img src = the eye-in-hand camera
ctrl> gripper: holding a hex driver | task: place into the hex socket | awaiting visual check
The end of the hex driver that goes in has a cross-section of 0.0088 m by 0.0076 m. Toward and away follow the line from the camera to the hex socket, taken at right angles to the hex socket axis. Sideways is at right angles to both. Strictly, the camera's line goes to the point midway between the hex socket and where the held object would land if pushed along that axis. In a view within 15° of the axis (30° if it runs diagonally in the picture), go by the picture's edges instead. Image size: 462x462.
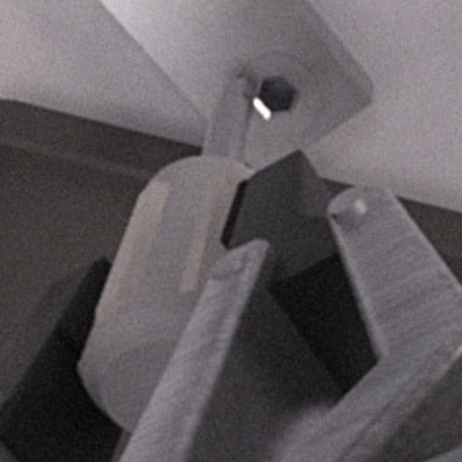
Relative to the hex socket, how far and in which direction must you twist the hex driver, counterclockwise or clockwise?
Twist it 8° counterclockwise.
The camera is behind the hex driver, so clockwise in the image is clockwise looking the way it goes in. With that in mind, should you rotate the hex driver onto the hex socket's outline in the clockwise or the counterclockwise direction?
Rotate it in the counterclockwise direction.
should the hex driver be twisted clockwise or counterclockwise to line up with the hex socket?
counterclockwise
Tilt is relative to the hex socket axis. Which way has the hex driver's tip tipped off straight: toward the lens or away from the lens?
Toward the lens, by 3°.
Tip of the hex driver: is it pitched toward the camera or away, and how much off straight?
Toward, 3°
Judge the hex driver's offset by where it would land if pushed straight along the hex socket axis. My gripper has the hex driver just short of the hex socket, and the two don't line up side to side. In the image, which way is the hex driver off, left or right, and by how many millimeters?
Left, 9 mm
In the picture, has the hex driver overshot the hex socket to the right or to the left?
It has overshot to the left.
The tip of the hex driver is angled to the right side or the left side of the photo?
It is angled to the left side.
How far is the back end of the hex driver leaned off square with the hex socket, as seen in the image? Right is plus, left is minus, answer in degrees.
6°
